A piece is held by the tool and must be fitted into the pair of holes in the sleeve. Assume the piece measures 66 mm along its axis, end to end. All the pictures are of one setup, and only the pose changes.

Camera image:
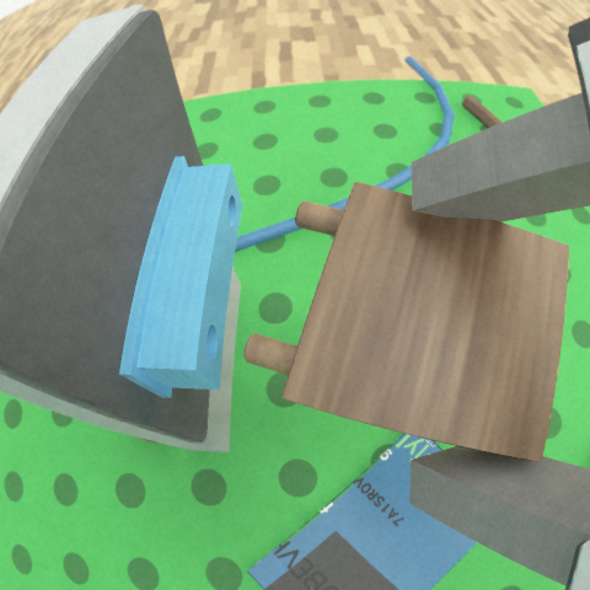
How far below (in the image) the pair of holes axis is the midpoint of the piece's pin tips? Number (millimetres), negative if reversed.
1

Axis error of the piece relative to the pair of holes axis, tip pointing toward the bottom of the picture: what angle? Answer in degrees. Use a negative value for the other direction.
-14.6

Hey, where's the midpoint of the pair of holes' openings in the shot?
(221, 270)

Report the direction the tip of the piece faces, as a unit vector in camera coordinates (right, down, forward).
[-0.96, -0.27, 0.03]

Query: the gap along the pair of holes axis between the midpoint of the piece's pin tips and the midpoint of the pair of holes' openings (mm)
12 mm

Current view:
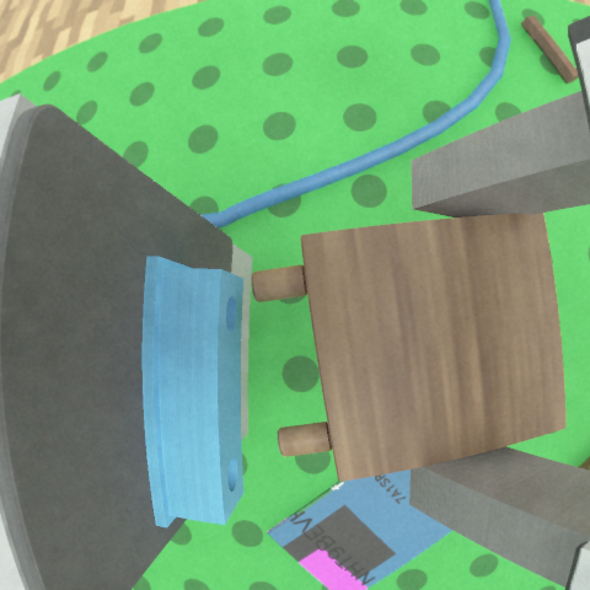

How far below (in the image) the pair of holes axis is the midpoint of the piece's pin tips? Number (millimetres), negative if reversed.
-7

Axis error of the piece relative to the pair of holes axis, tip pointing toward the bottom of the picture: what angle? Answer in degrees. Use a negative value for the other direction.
10.7

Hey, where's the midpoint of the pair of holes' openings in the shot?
(230, 397)

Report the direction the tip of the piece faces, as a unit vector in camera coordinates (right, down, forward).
[-0.98, 0.14, -0.12]

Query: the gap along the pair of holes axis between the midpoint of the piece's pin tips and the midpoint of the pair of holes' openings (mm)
6 mm

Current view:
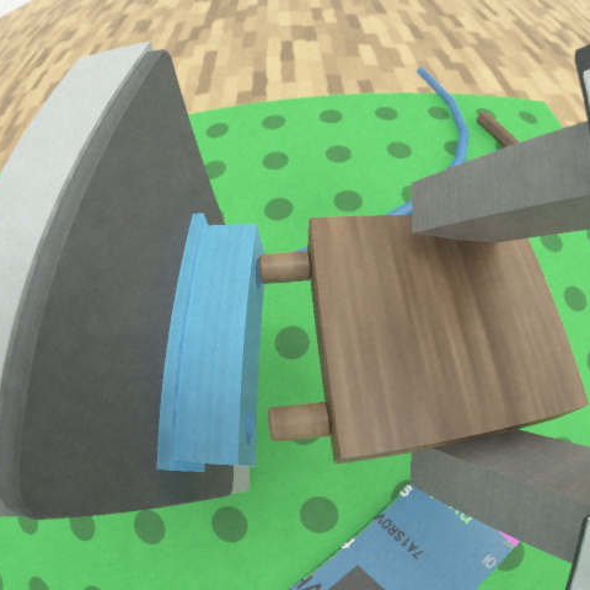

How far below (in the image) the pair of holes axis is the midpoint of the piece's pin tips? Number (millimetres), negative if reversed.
-1

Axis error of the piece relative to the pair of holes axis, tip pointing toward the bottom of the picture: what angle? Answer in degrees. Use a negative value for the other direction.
5.1

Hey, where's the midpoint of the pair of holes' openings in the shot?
(252, 344)

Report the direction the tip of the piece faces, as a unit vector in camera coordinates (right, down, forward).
[-0.97, 0.08, -0.22]

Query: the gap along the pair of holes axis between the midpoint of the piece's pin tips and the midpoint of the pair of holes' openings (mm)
3 mm

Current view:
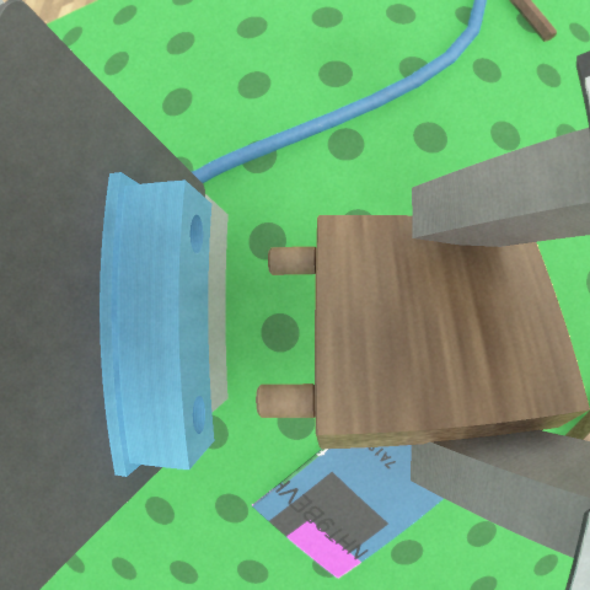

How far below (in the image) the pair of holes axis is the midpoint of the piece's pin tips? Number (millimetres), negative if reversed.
0

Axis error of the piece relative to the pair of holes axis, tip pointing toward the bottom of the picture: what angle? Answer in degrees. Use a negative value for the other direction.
1.0

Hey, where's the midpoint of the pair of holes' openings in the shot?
(195, 325)

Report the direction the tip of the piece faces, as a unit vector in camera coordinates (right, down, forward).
[-1.00, 0.02, -0.09]

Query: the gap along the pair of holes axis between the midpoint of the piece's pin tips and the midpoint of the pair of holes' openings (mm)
11 mm
